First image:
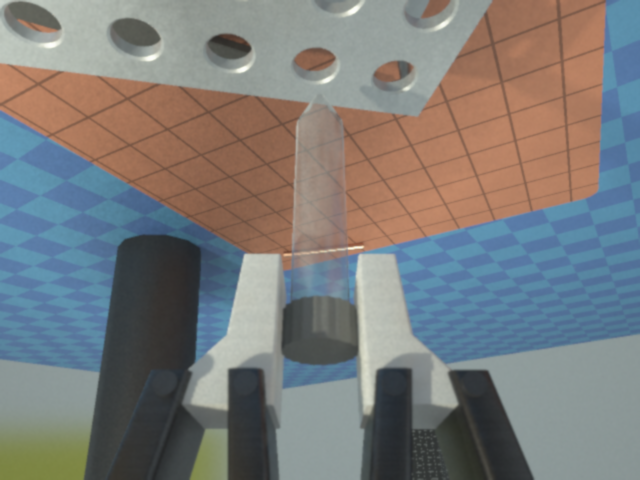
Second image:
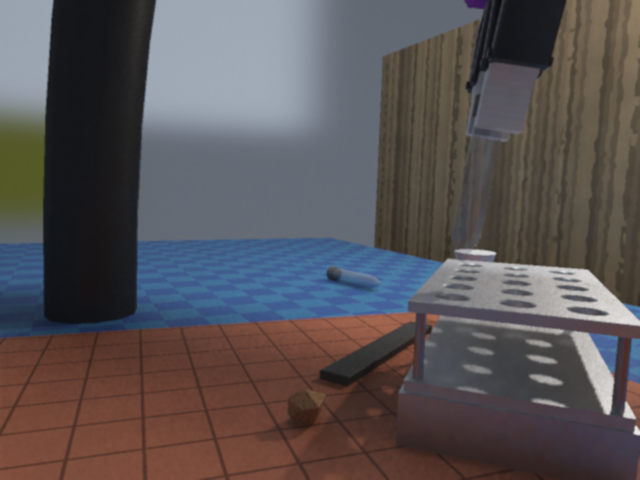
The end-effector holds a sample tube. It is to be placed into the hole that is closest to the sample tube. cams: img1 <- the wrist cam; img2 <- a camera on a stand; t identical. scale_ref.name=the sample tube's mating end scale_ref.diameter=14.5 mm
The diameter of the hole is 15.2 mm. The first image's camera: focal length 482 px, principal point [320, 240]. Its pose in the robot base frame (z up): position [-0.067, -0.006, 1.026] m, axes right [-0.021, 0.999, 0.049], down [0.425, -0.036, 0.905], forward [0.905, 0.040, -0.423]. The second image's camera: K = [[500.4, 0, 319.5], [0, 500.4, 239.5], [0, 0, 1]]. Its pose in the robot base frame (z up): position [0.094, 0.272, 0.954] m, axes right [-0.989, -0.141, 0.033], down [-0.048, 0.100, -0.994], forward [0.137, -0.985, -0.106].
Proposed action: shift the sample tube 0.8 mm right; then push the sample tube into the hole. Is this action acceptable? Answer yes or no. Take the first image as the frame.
No. That move goes the wrong way. Swing the sample tube's rear end 2° right and 8° away from the camera, pivoting on its tip. Move the sample tube 0.8 mm left. Then guide it straight in.
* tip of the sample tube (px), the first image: [319, 98]
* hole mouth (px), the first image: [315, 66]
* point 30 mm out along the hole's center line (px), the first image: [319, 139]
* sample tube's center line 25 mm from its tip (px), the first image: [319, 155]
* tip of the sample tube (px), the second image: [460, 260]
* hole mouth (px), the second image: [458, 286]
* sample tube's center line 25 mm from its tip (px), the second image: [470, 214]
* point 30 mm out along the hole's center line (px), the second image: [462, 230]
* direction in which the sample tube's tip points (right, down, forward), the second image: [-0.18, 0.98, 0.07]
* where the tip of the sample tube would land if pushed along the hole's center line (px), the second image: [459, 286]
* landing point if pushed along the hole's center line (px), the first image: [317, 66]
